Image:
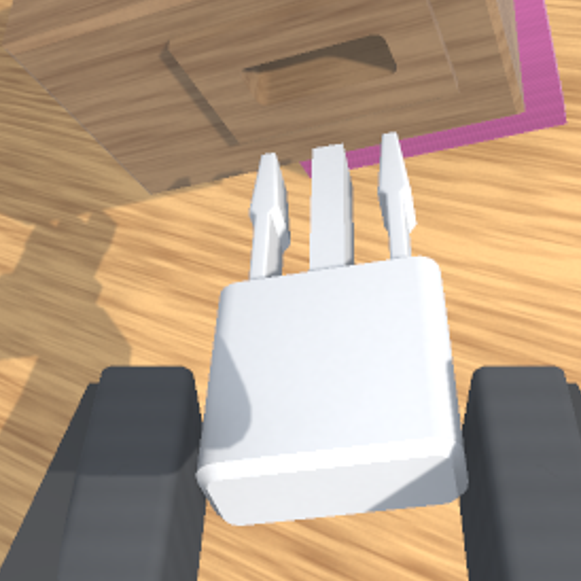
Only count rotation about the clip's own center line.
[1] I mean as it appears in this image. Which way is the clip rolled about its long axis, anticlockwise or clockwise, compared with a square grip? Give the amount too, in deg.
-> 11 degrees anticlockwise

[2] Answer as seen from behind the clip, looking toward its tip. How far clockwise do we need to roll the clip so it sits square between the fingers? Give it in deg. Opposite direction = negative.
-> +11

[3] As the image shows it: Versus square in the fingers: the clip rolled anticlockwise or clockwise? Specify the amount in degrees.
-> 11 degrees anticlockwise

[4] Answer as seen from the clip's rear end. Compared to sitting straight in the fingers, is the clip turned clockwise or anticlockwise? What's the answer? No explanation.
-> Anticlockwise
